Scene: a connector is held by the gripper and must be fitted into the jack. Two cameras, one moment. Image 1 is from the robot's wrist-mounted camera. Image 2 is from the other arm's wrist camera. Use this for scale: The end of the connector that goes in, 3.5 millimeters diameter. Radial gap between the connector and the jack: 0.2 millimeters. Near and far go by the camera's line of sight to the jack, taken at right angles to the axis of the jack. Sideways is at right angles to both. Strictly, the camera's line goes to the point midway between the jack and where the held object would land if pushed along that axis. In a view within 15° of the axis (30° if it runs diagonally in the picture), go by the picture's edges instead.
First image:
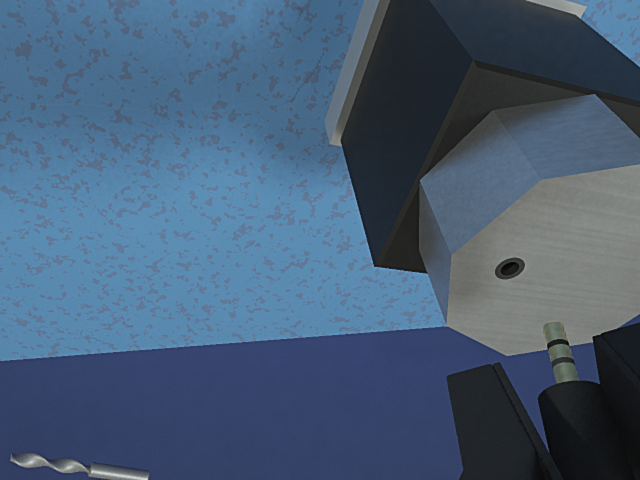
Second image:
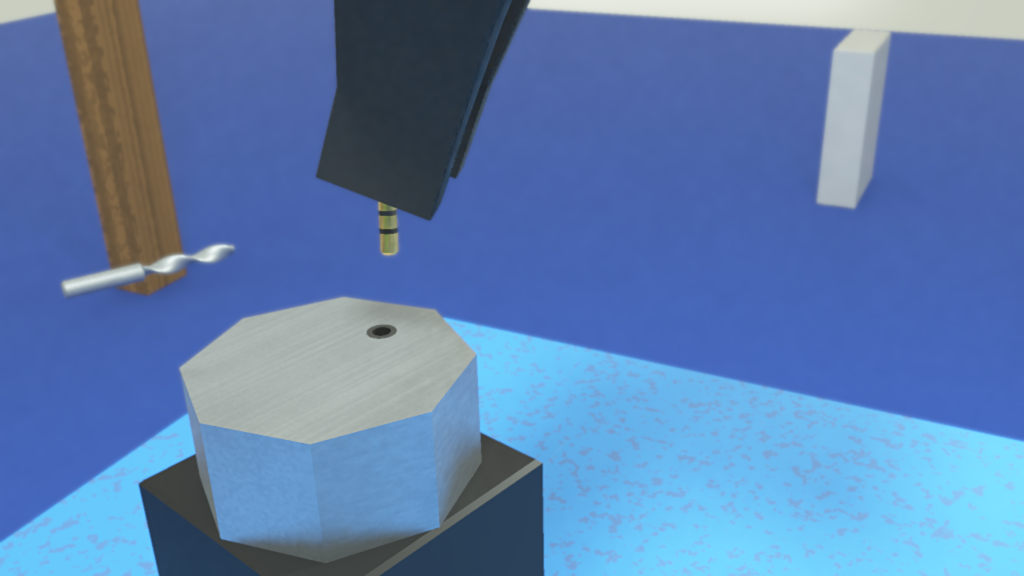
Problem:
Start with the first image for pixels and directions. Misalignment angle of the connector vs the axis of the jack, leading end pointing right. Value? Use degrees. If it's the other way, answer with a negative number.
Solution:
11

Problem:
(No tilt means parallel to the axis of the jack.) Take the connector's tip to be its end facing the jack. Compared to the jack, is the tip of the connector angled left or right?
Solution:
Right.

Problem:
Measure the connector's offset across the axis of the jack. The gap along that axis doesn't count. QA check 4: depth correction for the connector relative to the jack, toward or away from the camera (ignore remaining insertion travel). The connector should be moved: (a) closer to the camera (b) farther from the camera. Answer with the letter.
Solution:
b

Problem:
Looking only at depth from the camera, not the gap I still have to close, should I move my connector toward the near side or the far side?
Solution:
Toward the far side.

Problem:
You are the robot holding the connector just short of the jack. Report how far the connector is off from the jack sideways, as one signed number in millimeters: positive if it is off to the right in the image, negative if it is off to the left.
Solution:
+2.1 mm

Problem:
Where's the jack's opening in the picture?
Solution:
(509, 268)

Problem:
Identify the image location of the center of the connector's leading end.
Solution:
(552, 324)

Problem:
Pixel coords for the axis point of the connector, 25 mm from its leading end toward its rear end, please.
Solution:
(590, 466)

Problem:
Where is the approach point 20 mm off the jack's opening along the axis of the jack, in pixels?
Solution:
(550, 347)

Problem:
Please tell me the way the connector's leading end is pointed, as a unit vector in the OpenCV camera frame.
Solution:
[0.07, -0.72, 0.69]

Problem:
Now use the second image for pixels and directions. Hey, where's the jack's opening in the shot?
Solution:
(381, 331)

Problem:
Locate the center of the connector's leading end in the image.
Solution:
(389, 253)

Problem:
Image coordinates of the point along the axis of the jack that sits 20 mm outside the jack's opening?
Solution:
(373, 240)

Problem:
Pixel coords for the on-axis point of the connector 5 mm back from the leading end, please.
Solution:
(388, 228)

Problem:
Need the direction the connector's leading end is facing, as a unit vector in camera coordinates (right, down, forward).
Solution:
[0.01, 0.97, 0.25]

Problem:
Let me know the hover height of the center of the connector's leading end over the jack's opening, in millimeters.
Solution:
17.8 mm

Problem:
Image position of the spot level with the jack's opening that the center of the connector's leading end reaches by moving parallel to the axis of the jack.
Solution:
(396, 335)

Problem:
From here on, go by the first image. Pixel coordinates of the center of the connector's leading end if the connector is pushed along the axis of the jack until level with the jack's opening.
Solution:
(514, 255)

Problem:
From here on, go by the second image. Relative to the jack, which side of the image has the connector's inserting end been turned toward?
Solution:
Left

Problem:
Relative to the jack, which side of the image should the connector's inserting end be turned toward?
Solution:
Right
